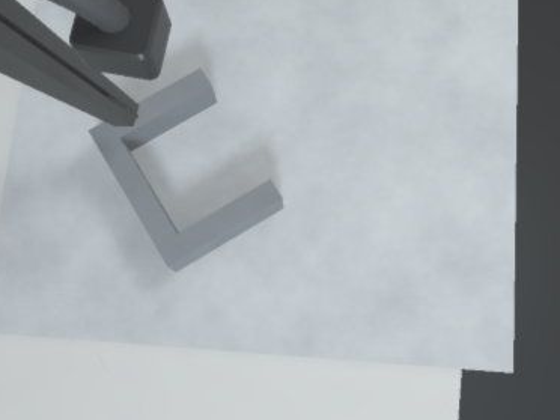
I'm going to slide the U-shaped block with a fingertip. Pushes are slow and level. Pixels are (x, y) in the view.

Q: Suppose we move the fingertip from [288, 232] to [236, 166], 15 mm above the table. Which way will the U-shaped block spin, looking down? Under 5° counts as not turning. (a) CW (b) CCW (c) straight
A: b

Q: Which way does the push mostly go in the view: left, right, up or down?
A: up
